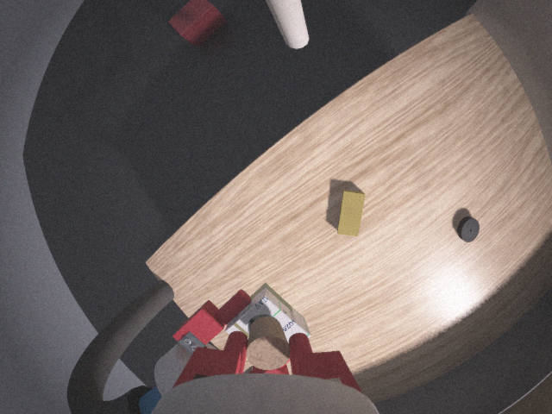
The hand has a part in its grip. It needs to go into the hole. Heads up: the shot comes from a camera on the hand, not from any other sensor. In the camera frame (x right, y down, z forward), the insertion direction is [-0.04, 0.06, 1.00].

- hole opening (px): (263, 328)
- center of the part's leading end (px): (266, 330)
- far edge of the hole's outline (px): (263, 342)
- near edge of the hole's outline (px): (264, 314)
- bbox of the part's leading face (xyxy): [250, 316, 282, 343]
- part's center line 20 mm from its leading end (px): (267, 344)
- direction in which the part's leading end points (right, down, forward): [-0.09, 0.06, 0.99]
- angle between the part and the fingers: 4 deg
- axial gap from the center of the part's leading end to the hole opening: 7 mm
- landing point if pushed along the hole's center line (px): (266, 326)
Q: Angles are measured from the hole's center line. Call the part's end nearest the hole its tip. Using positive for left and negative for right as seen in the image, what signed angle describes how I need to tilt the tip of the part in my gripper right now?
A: -3°
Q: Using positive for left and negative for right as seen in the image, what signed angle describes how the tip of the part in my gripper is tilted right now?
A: 3°
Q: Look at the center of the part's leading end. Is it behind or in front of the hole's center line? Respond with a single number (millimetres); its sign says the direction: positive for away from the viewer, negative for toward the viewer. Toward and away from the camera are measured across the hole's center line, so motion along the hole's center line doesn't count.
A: -3
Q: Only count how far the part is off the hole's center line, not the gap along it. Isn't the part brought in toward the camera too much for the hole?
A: Yes
